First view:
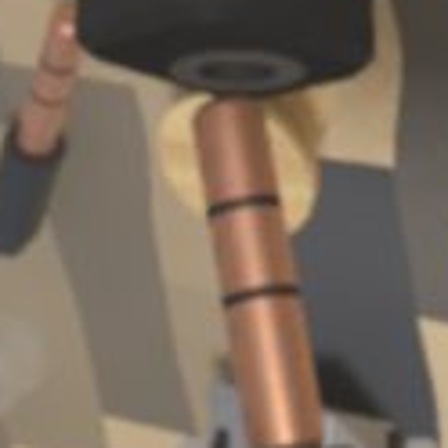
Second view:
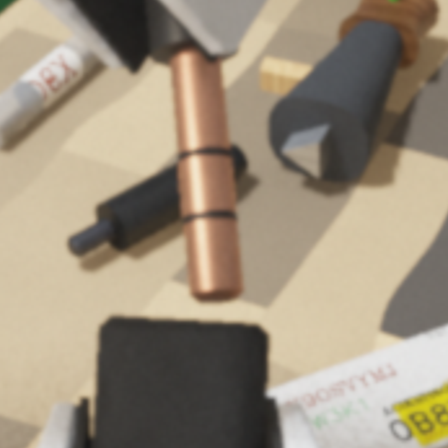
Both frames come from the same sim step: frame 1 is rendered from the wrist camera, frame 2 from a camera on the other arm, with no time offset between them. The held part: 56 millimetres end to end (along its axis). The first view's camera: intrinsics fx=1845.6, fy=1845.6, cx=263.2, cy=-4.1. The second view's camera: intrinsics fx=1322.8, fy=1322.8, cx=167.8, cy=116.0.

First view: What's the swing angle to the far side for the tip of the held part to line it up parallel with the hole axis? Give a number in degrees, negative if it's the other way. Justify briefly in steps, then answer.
If it were straight, the held part would be seen about 74° from end-on
It's seen about 74° from end-on
Its tail end leans 74 - 74 = 0°
So: 0
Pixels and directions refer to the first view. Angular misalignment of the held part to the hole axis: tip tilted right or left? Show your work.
Tip at (225, 103)
20 mm back along its center line: (267, 335)
If it were straight, that would be at (221, 340)
The difference has a component of 45.0 px right
At about 12.28 px/mm, that's 45.0 / 12.28 = 3.7 mm
Its tail end leans asin(3.7 / 20) = 11° that way, so its tip points left
So: Left
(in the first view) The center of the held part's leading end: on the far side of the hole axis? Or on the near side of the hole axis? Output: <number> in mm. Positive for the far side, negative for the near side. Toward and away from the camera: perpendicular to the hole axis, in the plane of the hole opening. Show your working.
The first view: tip at (225, 103), hole at (236, 71)
The second view: tip at (217, 301), hole at (197, 319)
Let g be the gap along the axis, d the offset away from the first view's camera, and s the offset to the right in the first view
s ≈ -1.0 mm
In the first view it looks 2.7 mm out along the axis: 0.96 g + 0.28 d = 2.7
In the second view it looks 2.1 mm across the axis (right is positive): 0.73 d - 0.68 s = 2.1
Solving: g = 2.2 mm, d = 1.9 mm
So: 1.9
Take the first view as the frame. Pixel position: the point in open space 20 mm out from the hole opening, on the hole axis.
(234, 309)
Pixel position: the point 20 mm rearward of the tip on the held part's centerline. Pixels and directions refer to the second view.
(202, 133)
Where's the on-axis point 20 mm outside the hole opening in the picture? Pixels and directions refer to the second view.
(206, 145)
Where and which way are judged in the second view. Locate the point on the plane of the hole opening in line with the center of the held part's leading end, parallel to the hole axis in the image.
(216, 320)
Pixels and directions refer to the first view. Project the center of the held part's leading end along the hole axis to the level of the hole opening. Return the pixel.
(225, 78)
